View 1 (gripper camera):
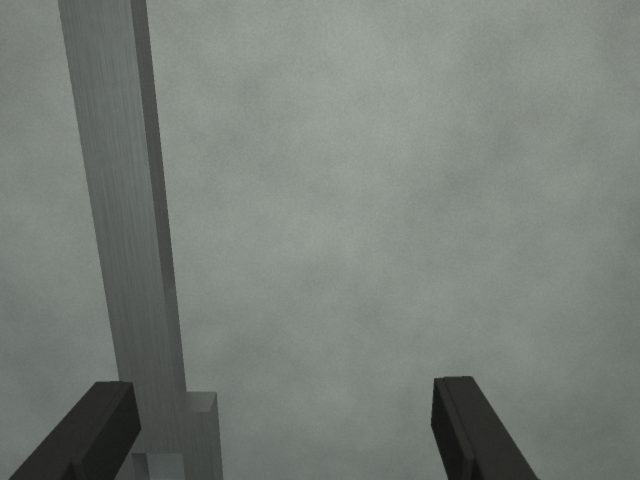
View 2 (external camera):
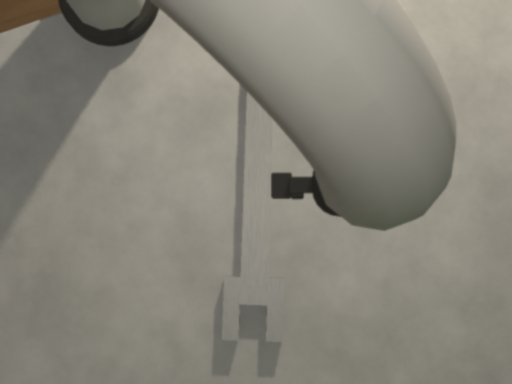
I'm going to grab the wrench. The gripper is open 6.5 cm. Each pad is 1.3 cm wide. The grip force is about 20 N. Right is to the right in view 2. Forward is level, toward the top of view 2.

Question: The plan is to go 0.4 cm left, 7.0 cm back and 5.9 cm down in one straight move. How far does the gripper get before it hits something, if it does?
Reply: All the way
